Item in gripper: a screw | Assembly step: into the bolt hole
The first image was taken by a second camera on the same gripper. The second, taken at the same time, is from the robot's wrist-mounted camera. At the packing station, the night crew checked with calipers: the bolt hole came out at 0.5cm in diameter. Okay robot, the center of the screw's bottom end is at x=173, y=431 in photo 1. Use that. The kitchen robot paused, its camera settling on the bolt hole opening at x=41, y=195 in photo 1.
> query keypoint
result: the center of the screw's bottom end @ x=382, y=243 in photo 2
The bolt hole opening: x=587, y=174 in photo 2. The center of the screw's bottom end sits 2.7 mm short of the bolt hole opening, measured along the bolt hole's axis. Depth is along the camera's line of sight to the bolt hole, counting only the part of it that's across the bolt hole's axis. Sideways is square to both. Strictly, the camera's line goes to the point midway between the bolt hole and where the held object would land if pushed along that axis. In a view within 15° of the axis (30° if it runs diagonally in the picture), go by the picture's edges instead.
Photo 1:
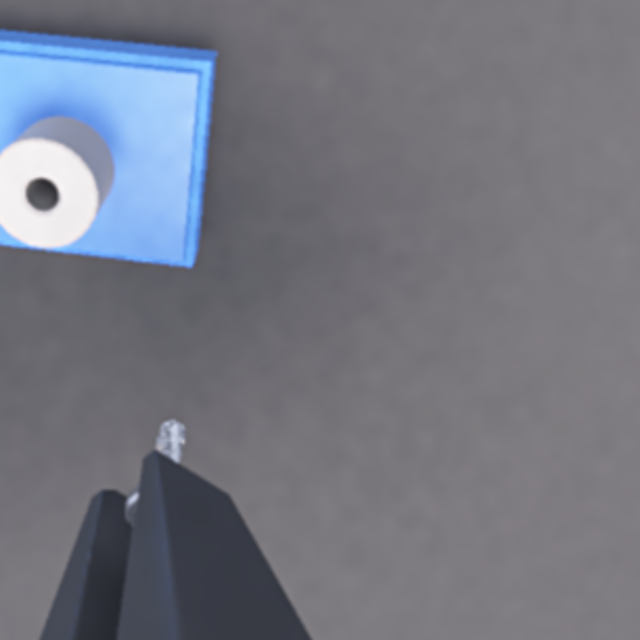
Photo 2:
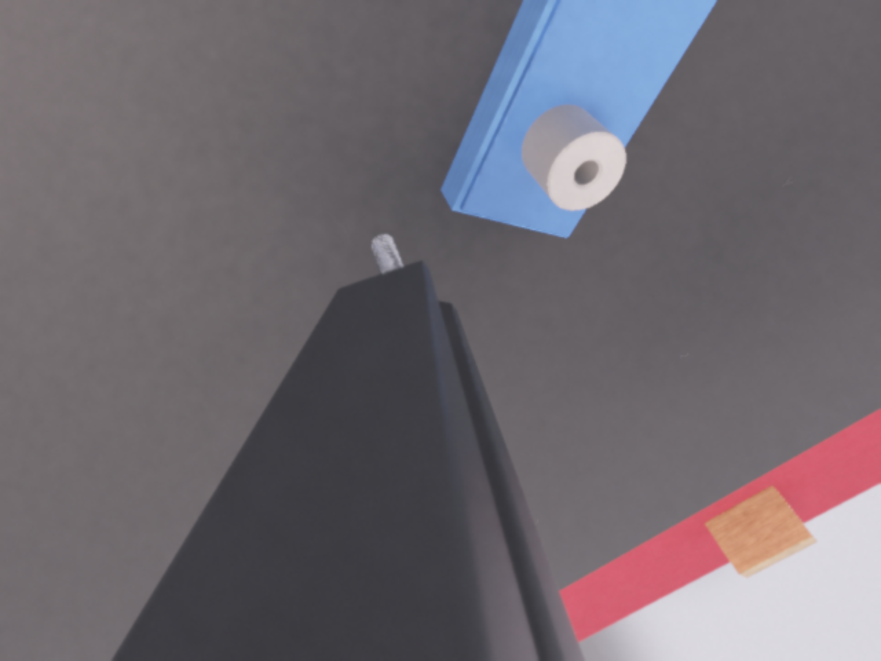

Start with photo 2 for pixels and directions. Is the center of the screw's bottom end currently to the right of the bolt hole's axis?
no
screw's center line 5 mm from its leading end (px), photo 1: x=168, y=450
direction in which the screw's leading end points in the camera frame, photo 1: [0.13, -0.46, 0.88]
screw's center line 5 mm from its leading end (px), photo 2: x=388, y=260
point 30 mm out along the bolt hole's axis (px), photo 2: x=682, y=271
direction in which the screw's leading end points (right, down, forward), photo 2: [-0.27, -0.68, 0.68]
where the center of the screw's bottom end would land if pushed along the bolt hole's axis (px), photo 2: x=379, y=234
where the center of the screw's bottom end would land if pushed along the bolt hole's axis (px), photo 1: x=175, y=421
